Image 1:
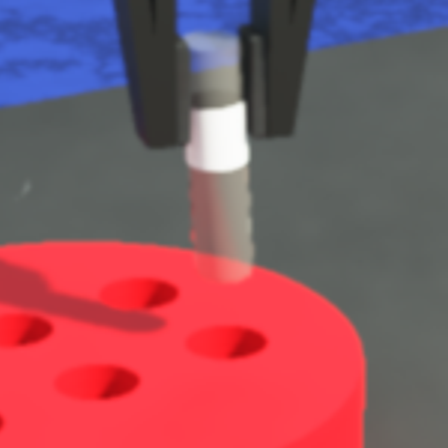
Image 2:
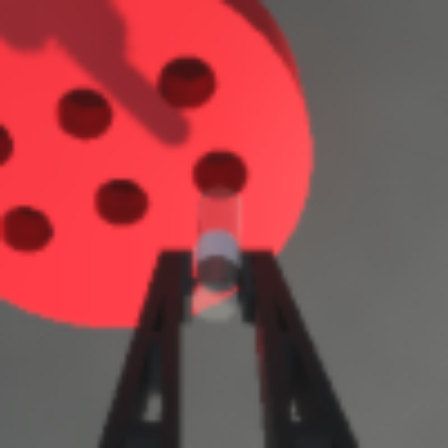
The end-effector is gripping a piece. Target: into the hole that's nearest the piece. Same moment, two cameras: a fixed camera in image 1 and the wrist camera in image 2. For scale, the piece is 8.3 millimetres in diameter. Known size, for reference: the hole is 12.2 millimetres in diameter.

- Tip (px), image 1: (224, 272)
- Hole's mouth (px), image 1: (226, 342)
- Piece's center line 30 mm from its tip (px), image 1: (211, 71)
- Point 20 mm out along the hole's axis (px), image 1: (223, 212)
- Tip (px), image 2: (220, 202)
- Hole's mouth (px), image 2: (220, 175)
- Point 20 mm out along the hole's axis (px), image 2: (221, 224)
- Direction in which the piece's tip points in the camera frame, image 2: [0.06, -0.49, 0.87]
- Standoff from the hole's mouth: 11 mm
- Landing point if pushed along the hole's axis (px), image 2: (219, 176)
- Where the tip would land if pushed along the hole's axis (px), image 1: (226, 343)
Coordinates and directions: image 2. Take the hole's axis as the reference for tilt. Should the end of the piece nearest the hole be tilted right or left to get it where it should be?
left
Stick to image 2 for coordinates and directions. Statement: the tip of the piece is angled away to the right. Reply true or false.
true
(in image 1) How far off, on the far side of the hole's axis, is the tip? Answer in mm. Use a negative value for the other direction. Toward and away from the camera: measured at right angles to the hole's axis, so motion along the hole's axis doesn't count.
0
